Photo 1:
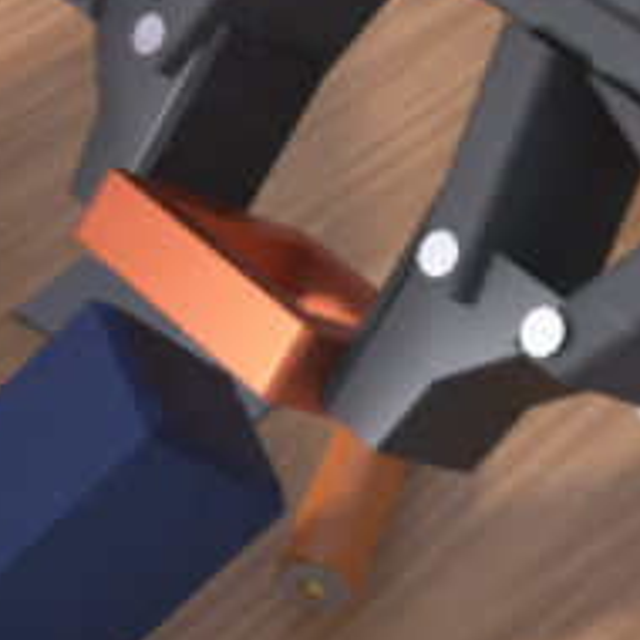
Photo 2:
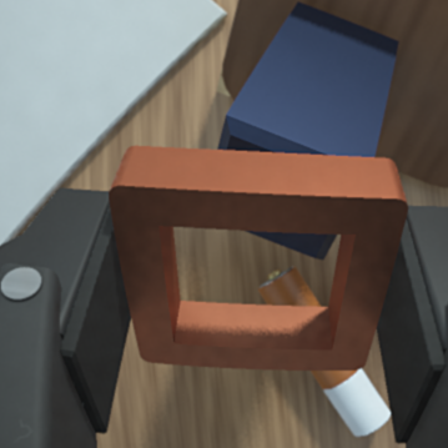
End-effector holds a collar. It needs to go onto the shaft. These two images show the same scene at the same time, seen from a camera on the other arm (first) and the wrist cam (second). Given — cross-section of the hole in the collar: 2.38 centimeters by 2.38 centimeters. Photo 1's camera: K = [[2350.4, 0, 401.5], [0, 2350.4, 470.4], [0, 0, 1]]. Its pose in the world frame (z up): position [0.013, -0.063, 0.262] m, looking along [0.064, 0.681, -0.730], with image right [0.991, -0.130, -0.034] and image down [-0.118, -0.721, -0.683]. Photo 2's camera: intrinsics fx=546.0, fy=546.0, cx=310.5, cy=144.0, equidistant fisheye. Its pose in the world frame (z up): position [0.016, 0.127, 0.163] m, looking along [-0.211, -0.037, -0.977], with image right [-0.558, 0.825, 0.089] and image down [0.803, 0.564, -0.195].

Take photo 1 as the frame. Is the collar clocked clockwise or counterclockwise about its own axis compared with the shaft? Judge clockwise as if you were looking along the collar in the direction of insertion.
Counterclockwise

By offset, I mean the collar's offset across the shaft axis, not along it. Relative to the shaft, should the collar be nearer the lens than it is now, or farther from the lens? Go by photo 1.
Nearer

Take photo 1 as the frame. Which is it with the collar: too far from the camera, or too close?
Too far from the camera, 1 mm.

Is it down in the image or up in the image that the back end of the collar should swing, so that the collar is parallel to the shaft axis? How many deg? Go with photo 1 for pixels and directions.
16.4 deg down

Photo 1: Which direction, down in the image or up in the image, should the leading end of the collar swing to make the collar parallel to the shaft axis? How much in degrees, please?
16.4 deg up

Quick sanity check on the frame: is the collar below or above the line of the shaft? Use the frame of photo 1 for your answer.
Below

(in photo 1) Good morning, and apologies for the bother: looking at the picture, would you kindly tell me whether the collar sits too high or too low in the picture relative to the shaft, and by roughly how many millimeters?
Too low, by 1 mm
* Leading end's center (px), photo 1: [268, 343]
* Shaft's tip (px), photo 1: [199, 395]
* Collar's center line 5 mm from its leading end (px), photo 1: [290, 305]
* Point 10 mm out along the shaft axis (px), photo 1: [263, 337]
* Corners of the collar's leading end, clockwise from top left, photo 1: [66, 231], [270, 294], [462, 451], [264, 402]
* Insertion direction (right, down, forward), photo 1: [-0.72, 0.64, 0.28]
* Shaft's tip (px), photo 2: [275, 201]
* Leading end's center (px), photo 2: [256, 252]
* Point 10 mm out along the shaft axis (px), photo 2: [257, 248]
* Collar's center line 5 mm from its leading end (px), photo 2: [255, 276]
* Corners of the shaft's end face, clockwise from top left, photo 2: [230, 134], [354, 183], [315, 258], [209, 216]
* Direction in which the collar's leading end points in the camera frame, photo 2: [-0.05, -0.54, 0.84]
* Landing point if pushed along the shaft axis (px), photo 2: [274, 207]
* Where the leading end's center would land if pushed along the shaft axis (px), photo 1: [207, 400]

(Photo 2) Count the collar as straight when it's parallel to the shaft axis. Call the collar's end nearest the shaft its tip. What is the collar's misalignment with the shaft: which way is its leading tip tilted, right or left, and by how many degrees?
Left, 13.4 degrees

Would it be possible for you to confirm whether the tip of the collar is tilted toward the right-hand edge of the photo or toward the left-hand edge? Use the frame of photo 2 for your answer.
It is tilted toward the left-hand edge.
